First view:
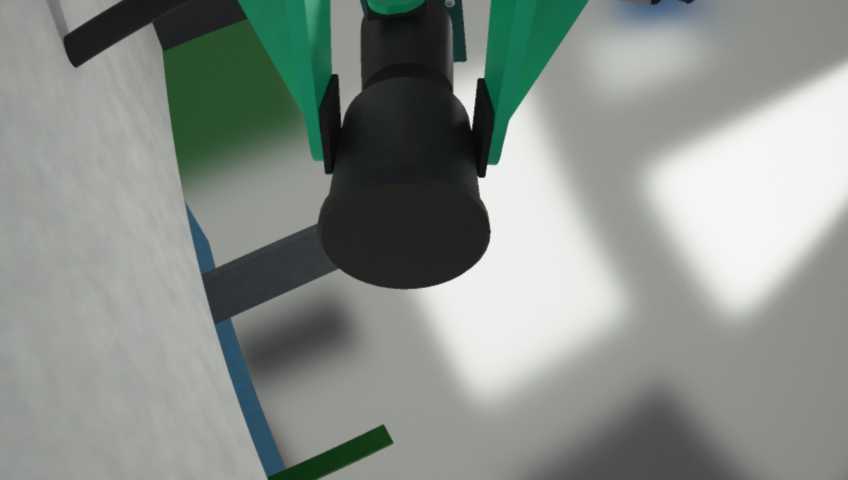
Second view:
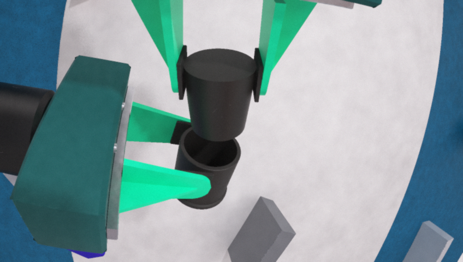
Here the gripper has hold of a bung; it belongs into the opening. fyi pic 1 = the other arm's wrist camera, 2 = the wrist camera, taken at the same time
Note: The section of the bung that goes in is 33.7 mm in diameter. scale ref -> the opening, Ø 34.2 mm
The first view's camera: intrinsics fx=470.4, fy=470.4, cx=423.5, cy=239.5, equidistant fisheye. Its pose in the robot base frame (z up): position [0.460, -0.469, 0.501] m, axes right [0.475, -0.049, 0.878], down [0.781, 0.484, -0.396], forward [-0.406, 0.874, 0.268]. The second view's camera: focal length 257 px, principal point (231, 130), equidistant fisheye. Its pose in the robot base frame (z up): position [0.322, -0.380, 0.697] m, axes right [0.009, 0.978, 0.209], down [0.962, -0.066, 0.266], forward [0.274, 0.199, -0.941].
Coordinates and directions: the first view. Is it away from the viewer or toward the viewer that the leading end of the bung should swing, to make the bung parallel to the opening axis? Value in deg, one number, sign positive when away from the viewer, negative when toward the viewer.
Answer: -12.3
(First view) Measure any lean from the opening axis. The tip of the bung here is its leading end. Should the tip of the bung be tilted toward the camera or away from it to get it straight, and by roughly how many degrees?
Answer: Toward the camera, 12.3°
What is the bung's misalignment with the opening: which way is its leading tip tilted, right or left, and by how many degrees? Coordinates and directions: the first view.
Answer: Right, 2.2 degrees
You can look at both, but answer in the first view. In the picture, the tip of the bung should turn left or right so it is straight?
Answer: left
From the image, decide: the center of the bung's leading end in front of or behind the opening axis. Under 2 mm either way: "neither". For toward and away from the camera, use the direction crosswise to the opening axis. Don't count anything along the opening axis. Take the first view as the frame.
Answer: neither
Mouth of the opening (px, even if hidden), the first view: (406, 131)
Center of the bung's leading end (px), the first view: (407, 96)
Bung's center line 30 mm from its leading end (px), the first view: (406, 42)
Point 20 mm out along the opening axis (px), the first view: (407, 96)
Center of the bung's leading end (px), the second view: (218, 122)
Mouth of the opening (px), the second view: (211, 145)
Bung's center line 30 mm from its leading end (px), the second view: (219, 76)
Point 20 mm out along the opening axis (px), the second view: (218, 121)
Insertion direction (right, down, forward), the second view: [-0.27, 0.72, 0.64]
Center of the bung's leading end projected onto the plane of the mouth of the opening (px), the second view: (210, 145)
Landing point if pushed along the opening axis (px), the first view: (406, 130)
